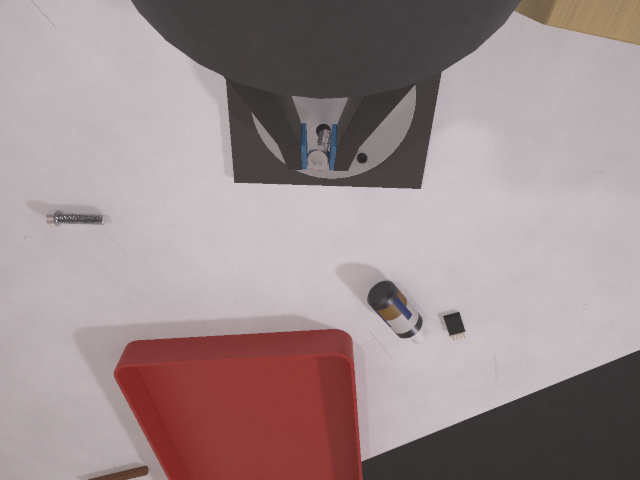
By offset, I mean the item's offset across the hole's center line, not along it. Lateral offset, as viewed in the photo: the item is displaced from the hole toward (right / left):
Right

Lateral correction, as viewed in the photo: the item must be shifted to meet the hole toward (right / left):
Left

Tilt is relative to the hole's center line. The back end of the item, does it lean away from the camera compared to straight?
No

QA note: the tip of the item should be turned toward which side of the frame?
Left
